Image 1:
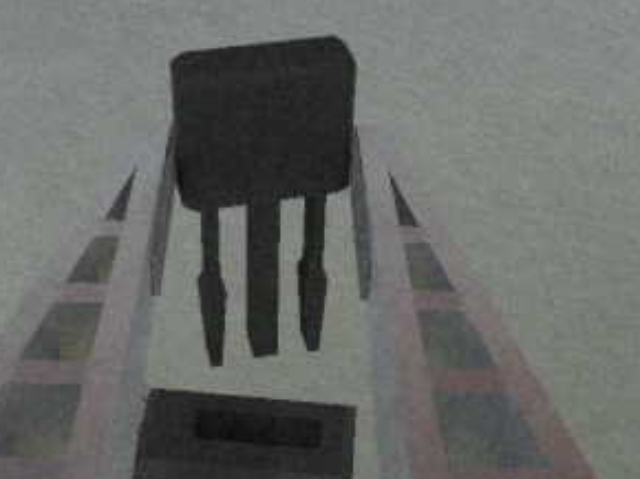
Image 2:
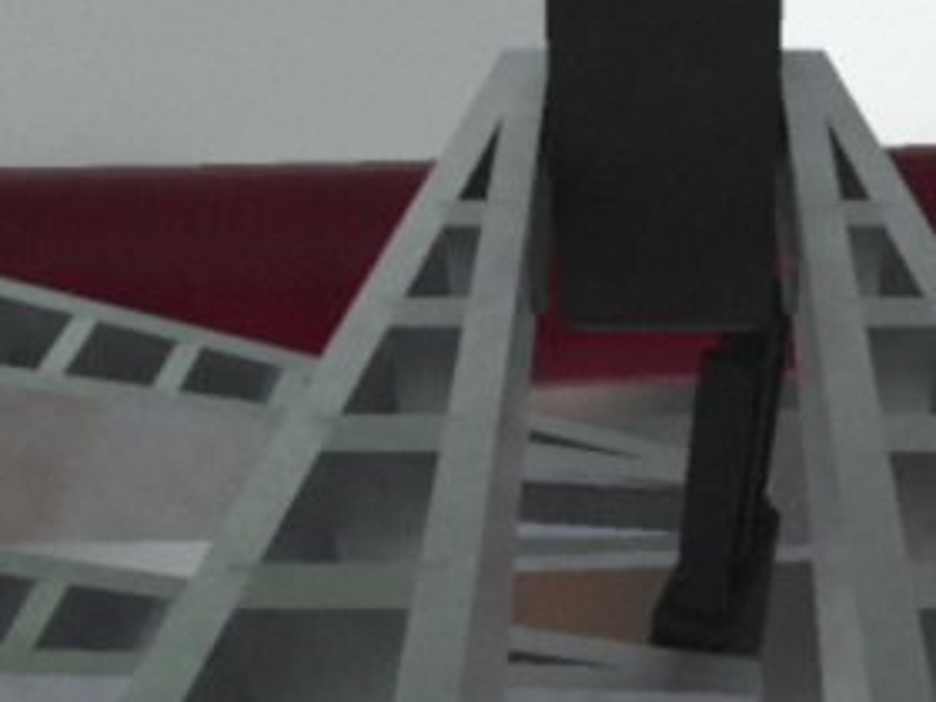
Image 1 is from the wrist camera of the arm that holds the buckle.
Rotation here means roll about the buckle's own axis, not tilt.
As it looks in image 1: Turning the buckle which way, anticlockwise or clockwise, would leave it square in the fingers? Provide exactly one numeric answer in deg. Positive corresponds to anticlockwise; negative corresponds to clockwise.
-13
